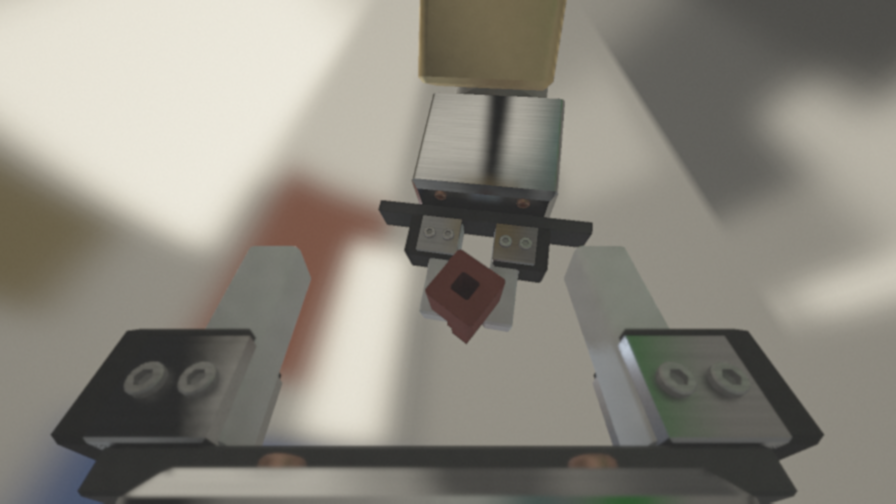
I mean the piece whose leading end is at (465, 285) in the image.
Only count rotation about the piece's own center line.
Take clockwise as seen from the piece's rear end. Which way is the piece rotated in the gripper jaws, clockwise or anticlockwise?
Anticlockwise
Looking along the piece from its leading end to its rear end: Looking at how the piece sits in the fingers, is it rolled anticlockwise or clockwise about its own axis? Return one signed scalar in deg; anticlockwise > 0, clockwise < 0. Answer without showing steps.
-28
